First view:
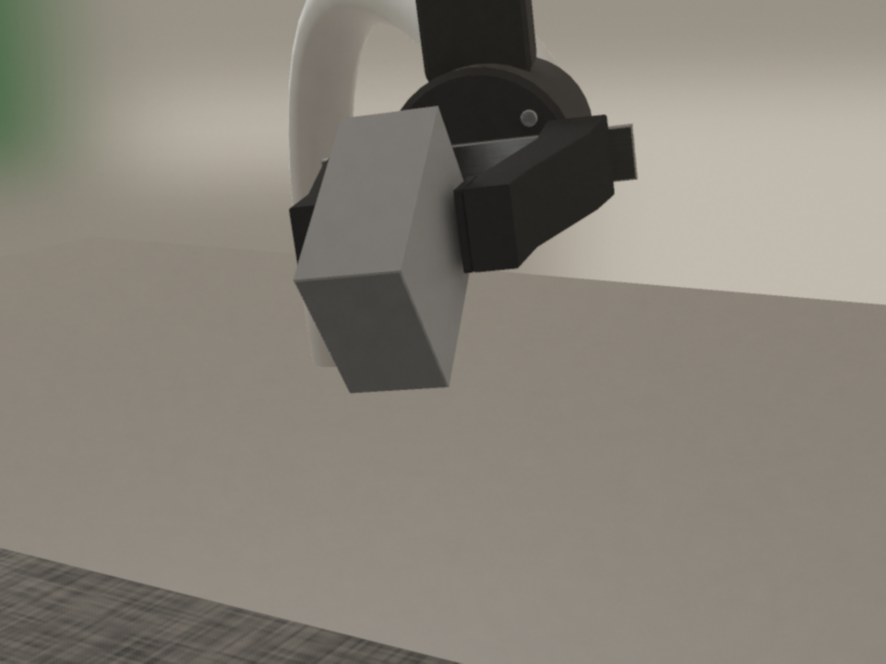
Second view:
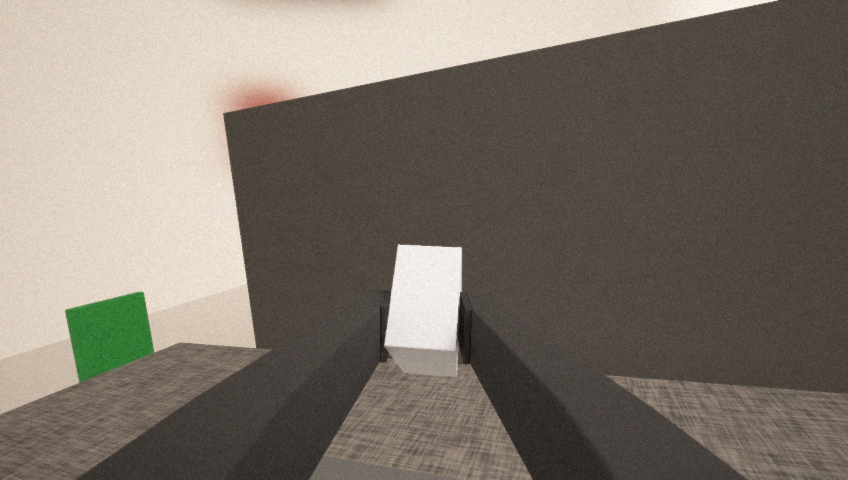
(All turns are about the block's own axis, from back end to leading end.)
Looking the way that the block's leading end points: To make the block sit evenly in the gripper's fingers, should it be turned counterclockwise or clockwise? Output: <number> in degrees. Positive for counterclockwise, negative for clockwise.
4
